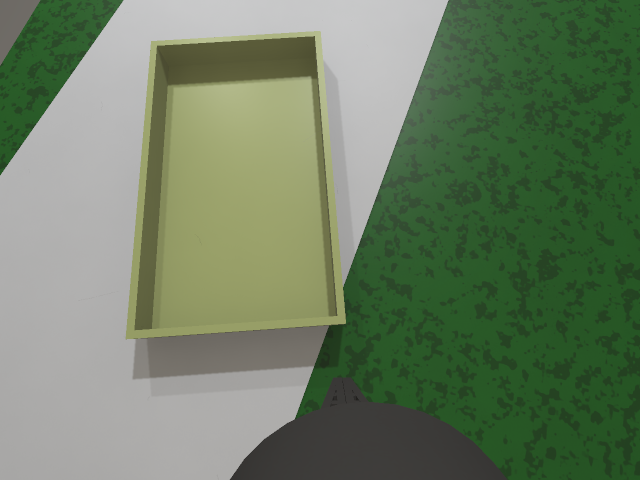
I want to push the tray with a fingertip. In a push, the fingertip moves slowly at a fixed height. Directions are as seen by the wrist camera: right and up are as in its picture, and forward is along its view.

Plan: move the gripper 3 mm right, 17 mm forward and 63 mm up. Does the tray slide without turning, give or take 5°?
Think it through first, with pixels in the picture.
The push goes from (342, 384) to (345, 256).
In the picture, it goes mostly up.
The center of mass is at (242, 176). Projected to the push's height, it's at (240, 172).
The push's line passes right of the center of mass.
Pushing up, right of the center of mass, turns it counterclockwise.
Answer: No
